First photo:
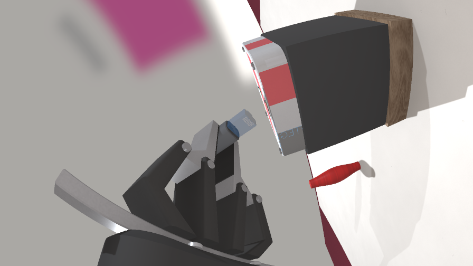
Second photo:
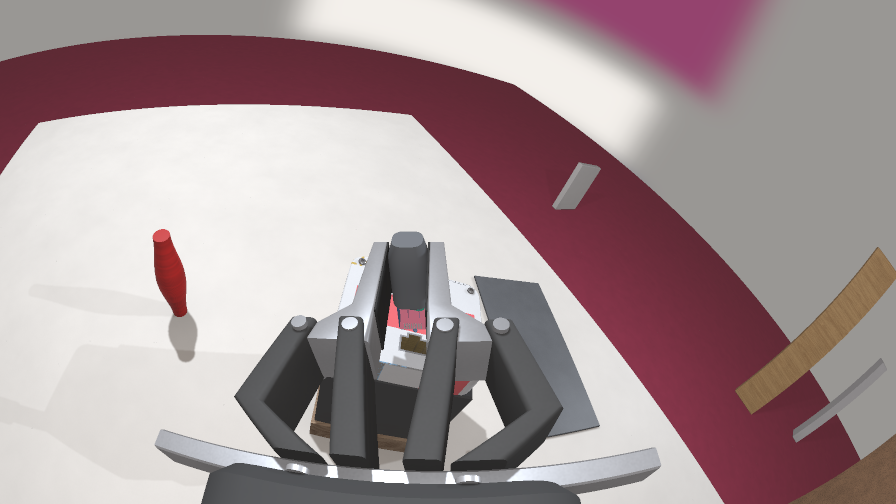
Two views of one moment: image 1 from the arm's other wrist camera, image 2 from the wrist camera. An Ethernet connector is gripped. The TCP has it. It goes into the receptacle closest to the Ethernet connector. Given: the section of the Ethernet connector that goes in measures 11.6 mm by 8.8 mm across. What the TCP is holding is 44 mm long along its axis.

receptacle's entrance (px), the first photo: [267, 107]
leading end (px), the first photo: [250, 117]
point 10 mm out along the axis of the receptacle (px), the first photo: [252, 112]
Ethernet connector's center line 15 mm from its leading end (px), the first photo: [233, 129]
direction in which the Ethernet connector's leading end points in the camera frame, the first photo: [0.75, -0.52, -0.41]
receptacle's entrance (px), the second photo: [413, 345]
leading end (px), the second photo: [413, 323]
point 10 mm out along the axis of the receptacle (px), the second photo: [420, 333]
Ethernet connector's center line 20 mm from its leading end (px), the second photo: [410, 289]
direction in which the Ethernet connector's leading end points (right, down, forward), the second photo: [0.00, 0.79, 0.61]
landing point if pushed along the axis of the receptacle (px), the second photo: [405, 339]
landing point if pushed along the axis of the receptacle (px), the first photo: [268, 110]

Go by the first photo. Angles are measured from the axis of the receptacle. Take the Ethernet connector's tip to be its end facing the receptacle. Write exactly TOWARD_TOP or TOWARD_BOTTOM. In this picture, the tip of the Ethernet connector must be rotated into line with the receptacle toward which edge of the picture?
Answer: TOWARD_BOTTOM

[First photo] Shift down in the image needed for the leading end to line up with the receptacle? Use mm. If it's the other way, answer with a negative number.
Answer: -2

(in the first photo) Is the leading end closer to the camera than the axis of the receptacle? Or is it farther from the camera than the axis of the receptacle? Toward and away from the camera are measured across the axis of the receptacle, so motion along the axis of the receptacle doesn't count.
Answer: farther

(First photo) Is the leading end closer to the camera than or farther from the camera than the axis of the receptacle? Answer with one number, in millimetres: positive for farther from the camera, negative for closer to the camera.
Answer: 4

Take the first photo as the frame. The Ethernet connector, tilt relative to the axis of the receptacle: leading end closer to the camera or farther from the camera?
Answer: closer
